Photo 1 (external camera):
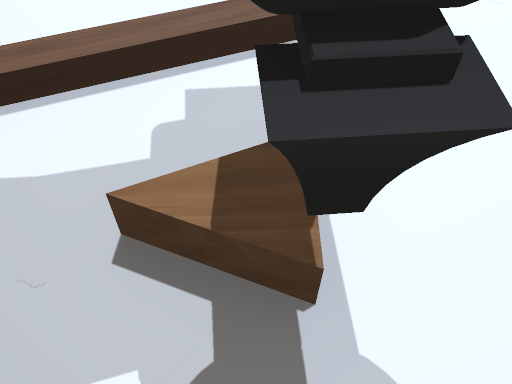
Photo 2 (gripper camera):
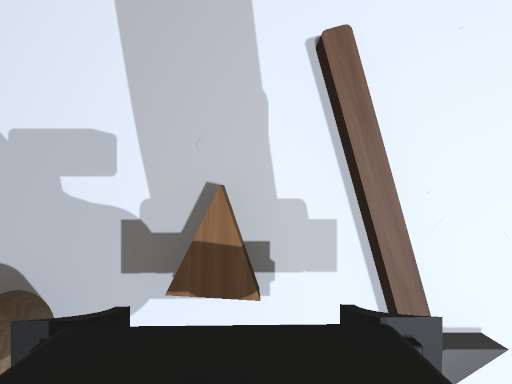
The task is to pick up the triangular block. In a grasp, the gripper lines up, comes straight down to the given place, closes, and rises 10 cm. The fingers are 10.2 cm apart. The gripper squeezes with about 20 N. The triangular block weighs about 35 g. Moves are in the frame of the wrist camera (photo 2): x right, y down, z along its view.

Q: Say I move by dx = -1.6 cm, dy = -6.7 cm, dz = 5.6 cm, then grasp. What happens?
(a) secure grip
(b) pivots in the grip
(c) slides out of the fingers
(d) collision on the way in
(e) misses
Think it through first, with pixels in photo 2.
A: Open fingertips: (141, 183) and (292, 183)
Their height above the table: 1.5 cm
Way in: clear.
The fingers overlap it by 1.1 cm from their tips.
Width at the pads: 0.4 cm
Once gripped, the pads press on it about 25° from head-on.
Weight: about 35 g
Center of mass: (217, 255), 4.5 cm horizontally from the middle of where it's gripped
The pads can hold that.
Answer: a
